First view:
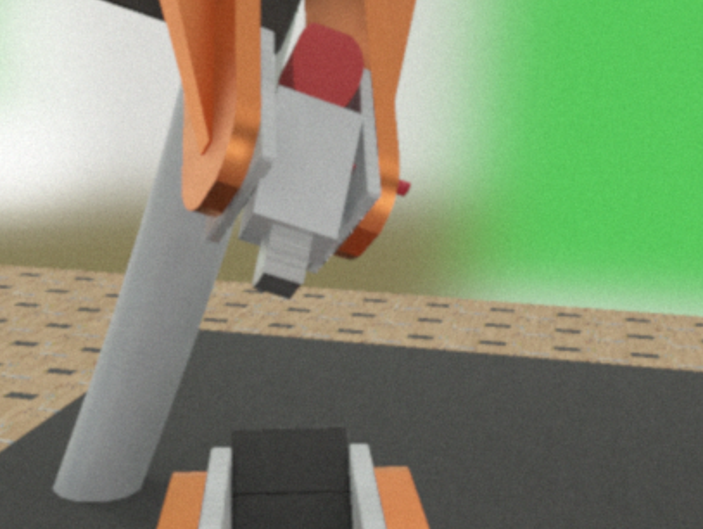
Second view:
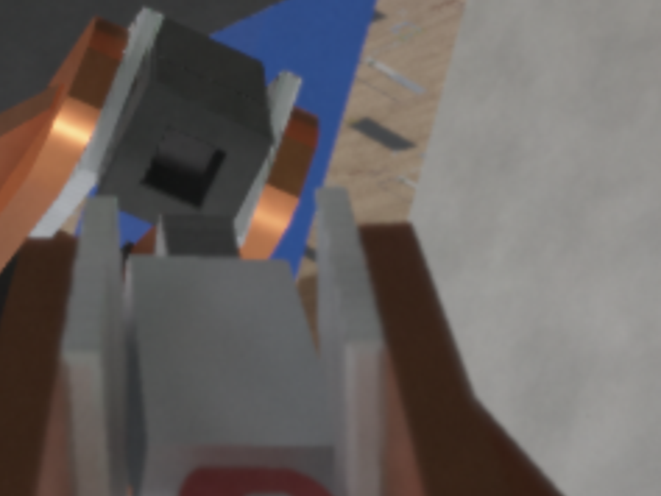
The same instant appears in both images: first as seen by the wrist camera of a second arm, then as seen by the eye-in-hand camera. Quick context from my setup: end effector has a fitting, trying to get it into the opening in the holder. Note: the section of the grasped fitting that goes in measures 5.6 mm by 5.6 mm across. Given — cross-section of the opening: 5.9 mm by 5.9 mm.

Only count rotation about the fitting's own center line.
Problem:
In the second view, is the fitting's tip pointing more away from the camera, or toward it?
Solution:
away

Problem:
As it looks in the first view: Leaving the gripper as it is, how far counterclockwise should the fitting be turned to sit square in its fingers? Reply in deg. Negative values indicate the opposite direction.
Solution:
-10

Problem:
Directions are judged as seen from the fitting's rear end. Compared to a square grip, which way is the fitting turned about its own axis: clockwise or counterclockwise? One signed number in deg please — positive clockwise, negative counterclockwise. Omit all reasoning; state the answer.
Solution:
+10

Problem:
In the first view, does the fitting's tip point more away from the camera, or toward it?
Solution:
toward
